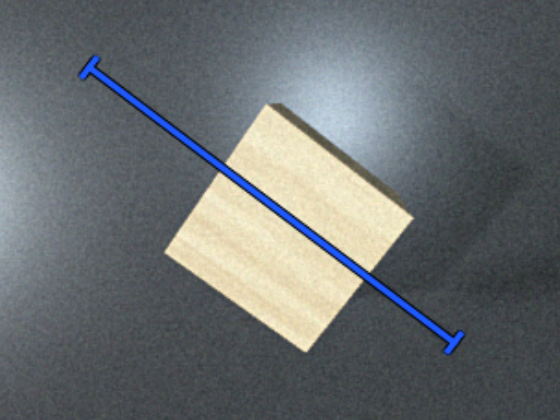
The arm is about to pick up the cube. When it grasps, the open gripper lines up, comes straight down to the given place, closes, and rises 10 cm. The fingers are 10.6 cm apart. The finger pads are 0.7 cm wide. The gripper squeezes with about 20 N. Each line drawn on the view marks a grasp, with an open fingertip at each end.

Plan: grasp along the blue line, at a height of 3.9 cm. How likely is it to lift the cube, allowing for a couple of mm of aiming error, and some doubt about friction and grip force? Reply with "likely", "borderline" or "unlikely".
likely
